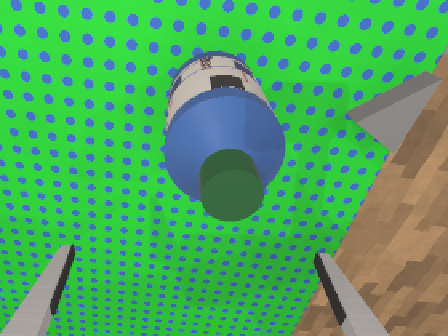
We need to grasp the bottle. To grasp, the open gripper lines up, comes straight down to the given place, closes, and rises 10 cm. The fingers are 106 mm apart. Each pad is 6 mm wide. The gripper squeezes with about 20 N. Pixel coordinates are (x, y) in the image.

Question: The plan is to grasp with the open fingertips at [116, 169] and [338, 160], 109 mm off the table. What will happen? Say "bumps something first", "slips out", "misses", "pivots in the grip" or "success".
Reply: success
